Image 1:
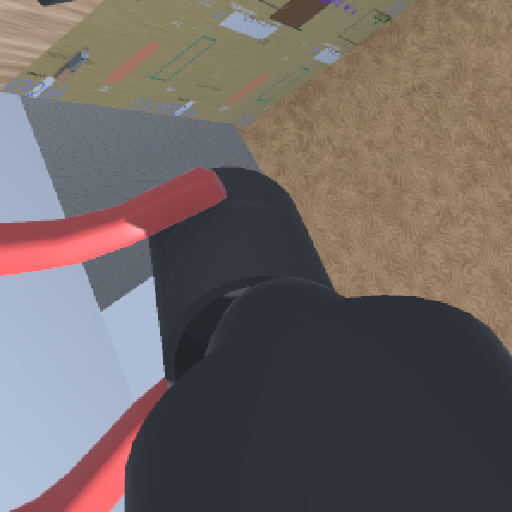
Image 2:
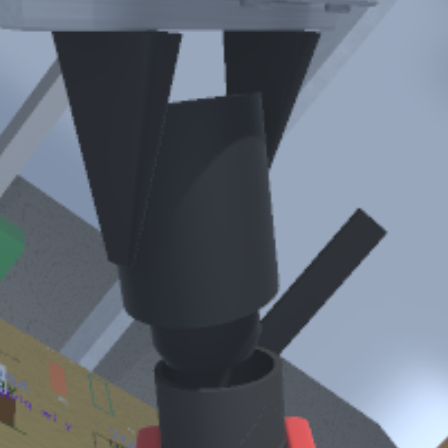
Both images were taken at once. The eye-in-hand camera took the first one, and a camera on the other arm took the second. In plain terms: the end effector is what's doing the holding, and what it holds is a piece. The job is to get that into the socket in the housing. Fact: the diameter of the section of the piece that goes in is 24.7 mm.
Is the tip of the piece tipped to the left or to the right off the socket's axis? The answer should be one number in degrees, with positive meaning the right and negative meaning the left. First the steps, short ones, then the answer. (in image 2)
Tip at [208, 353]
50 mm back along its center line: [180, 132]
If it were straight, that would be at [191, 130]
The difference has a component of 11.0 px to the left
At about 4.75 px/mm, that's 11.0 / 4.75 = 2.3 mm
Its rear end leans asin(2.3 / 50) = 3° that way, so its tip points to the right
Answer: 3

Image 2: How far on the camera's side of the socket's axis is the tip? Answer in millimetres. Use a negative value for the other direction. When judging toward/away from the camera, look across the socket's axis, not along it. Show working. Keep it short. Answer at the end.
Image 2: tip at [208, 353], socket at [217, 365]
Image 1: tip at [287, 340], socket at [260, 361]
Let g be the gap along the axis, d the offset away from image 2's camera, and s the offset to the right in image 2
s ≈ -1.8 mm
In image 2 it looks 2.8 mm out along the axis: 0.93 g + 0.37 d = 2.8
In image 1 it looks 4.5 mm across the axis (right is positive): 0.96 d + 0.28 s = 4.5
Solving: g = 0.9 mm, d = 5.2 mm
Answer: -5.2

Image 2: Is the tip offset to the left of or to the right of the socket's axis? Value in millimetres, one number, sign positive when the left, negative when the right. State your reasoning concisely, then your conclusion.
Tip at [208, 353], socket at [217, 365]
Gap along the axis ≈ 1.0 mm
Pushed straight in, it lands at [209, 357]
Its miss has a component of 7.8 px to the left
Scale that way ≈ 4.45 px/mm
Offset = 7.8 / 4.45 = 1.8 mm
Answer: 1.8

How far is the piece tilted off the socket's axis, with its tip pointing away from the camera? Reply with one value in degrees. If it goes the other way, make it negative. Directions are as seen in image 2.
1
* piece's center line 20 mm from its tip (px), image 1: [327, 475]
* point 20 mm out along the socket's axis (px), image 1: [300, 502]
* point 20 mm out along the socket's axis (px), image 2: [211, 277]
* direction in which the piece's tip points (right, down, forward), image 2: [0.13, 0.96, 0.25]
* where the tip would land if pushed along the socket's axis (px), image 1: [285, 335]
